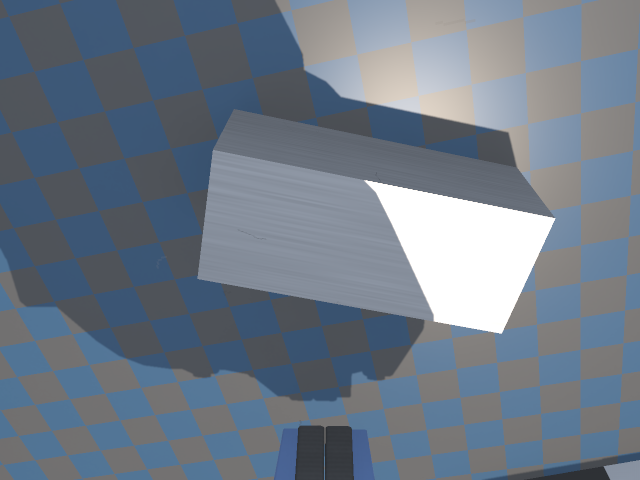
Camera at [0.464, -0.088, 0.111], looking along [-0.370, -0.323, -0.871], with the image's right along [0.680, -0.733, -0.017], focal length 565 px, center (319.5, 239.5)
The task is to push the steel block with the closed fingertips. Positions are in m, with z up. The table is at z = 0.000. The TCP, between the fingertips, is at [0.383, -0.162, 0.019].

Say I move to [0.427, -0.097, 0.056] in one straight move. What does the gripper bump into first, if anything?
Nothing
